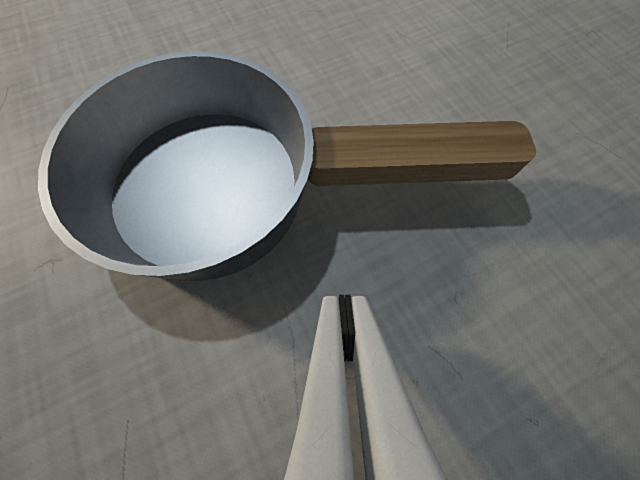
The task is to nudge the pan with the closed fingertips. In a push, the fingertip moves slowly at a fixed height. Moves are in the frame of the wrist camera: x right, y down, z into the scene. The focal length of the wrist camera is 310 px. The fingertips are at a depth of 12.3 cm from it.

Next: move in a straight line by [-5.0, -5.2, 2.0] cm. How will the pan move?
It slides along with almost no turn.

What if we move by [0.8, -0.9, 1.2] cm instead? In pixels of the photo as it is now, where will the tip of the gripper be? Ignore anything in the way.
[359, 281]

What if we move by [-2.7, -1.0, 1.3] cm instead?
[279, 279]
